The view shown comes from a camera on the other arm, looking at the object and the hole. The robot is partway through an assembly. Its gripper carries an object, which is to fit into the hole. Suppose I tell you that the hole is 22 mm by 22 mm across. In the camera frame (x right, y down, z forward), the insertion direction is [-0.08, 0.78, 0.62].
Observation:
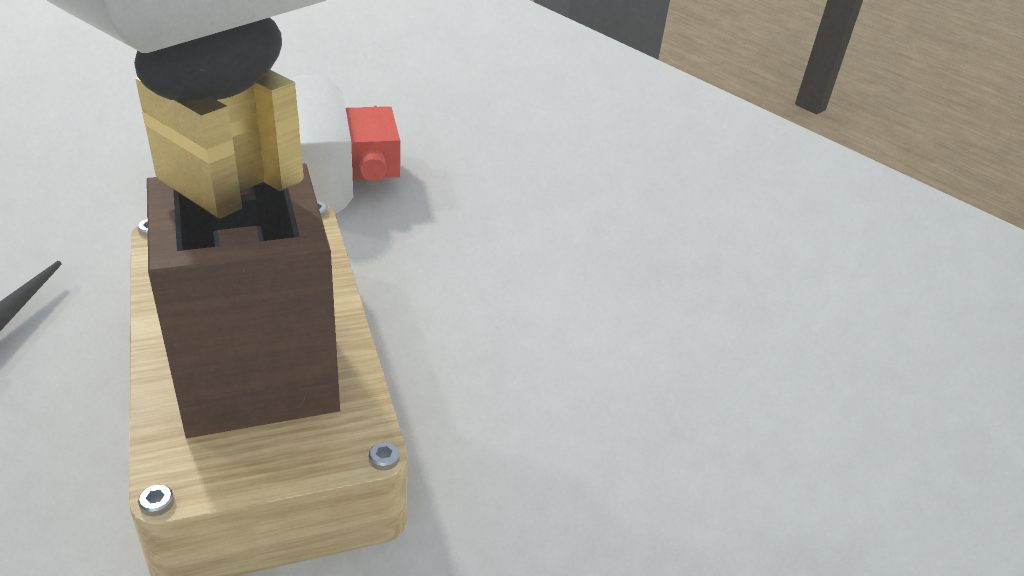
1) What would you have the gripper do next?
Twist the object 31.7° clockwise, as seen from its tail end. Move the object 5 mm nearer to the camera. Then push it straight in.
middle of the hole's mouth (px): (234, 211)
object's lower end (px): (231, 181)
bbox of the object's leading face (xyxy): [166, 149, 293, 216]
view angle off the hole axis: 56.7°
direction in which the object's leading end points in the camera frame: [-0.07, 0.79, 0.61]
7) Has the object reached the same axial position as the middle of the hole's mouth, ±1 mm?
no
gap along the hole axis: 5 mm
